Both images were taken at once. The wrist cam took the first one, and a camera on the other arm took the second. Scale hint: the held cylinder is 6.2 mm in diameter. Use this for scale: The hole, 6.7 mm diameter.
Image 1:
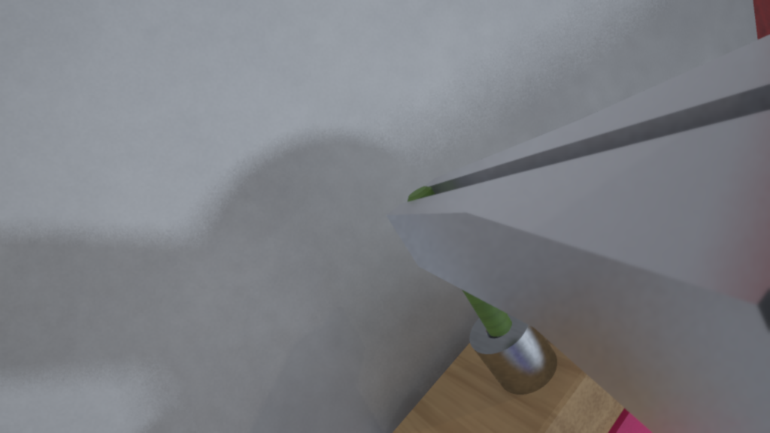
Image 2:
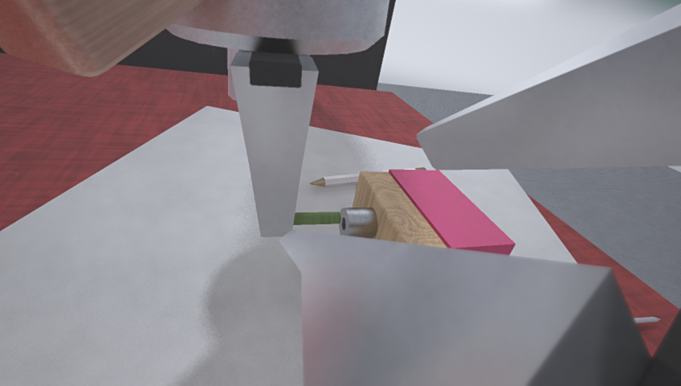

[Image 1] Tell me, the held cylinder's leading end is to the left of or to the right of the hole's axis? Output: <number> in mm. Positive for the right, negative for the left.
0.4
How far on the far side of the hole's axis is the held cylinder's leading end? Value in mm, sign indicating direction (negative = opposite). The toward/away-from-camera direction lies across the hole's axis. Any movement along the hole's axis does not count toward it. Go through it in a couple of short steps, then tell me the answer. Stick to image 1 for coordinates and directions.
Image 1: leading end at (501, 329), hole at (498, 327)
Image 2: leading end at (340, 217), hole at (343, 223)
Let g be the gap along the axis, d the offset away from image 1's camera, and s the offset to the right in image 1
s ≈ 0.4 mm
In image 1 it looks -0.9 mm out along the axis: 0.79 g + 0.61 d = -0.9
In image 2 it looks -3.1 mm across the axis (down is positive): 0.48 d - 0.88 s = -3.1
Solving: g = 3.3 mm, d = -5.7 mm
Final answer: -5.7
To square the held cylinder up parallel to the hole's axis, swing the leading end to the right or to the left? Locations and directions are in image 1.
Right
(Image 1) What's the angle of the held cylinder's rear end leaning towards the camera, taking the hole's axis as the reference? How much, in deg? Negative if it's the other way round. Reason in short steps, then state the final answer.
If it were straight, the held cylinder would be seen about 52° from end-on
It's seen about 58° from end-on
Its rear end leans 58 - 52 = 6° further from the camera, so its leading end points nearer to the camera
Final answer: -6
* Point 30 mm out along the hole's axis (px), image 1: (436, 240)
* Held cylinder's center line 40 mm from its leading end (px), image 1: (417, 191)
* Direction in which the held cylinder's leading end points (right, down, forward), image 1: [0.52, 0.82, 0.22]
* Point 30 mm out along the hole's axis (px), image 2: (286, 225)
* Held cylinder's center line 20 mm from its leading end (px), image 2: (300, 218)
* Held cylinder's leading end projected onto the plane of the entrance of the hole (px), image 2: (346, 217)
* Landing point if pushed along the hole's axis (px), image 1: (508, 339)
